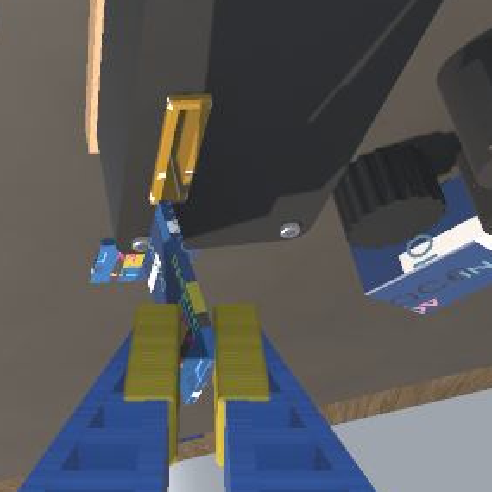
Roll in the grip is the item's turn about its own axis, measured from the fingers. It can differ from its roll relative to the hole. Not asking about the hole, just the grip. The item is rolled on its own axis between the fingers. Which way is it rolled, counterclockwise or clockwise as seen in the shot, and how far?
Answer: Clockwise, 11.2°

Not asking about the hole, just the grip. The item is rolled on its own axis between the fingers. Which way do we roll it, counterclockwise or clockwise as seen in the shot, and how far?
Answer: Counterclockwise, 11.2°

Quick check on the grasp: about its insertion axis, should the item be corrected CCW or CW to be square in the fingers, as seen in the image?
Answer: CCW

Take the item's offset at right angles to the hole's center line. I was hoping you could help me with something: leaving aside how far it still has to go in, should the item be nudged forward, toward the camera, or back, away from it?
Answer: forward

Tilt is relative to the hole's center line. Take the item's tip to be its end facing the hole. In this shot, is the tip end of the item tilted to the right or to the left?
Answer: It's tilted to the left.

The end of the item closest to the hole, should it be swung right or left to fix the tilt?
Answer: It should be swung right.

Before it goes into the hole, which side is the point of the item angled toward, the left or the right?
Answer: It's angled toward the left.

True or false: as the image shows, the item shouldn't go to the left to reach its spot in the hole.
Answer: True
